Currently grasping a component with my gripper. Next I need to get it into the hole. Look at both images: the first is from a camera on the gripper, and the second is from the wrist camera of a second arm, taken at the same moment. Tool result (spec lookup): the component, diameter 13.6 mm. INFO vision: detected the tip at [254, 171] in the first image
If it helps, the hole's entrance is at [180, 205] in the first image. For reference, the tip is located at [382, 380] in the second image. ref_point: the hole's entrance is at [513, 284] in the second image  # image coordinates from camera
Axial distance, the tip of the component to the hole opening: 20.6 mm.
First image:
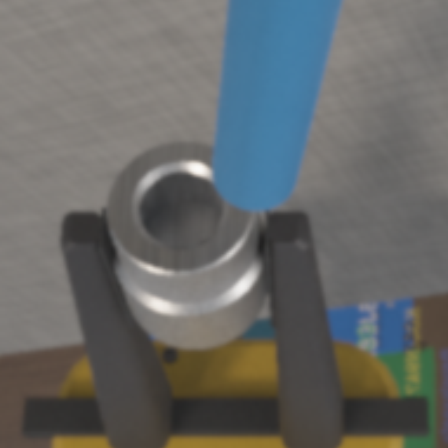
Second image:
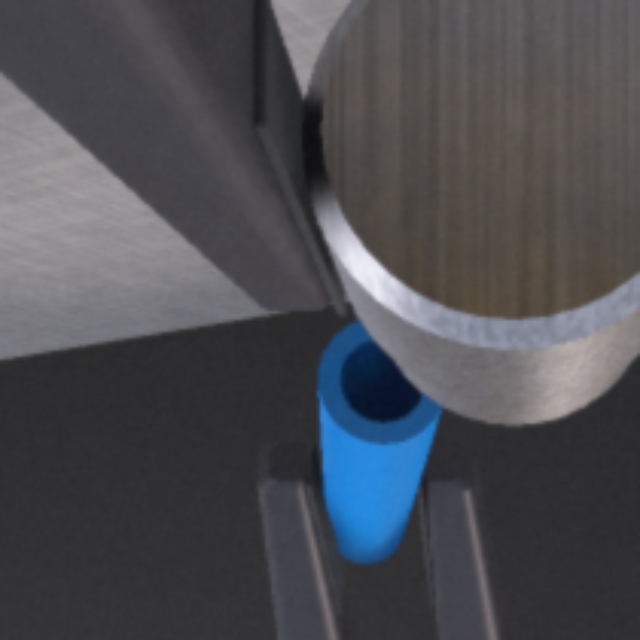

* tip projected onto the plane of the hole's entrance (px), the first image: [259, 227]
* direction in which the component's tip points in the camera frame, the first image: [-0.12, 0.39, 0.91]

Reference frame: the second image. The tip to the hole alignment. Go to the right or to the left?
right

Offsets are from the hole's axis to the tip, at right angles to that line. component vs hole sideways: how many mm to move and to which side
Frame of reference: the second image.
14 mm, right

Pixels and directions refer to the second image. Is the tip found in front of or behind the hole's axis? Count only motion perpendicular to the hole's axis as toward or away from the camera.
in front

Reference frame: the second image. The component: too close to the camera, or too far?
Too close
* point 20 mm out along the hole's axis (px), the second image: [513, 338]
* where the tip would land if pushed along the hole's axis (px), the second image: [363, 330]

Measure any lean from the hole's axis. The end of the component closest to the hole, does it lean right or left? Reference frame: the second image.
It leans right.

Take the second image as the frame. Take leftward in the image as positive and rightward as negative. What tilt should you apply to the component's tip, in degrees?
7°
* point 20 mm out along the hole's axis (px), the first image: [168, 149]

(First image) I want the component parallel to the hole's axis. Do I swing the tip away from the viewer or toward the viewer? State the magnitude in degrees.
toward, 2°

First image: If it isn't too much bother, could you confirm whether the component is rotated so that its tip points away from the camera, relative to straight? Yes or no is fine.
Yes
